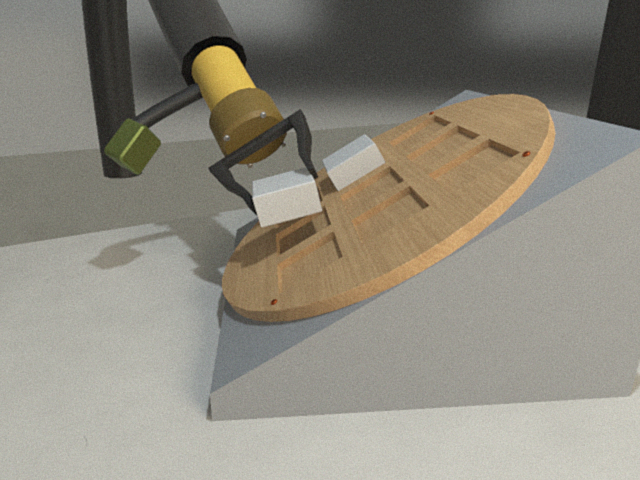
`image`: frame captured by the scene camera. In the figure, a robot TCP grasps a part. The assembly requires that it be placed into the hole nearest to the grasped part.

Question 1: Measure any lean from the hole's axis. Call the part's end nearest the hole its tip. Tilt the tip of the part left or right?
Right
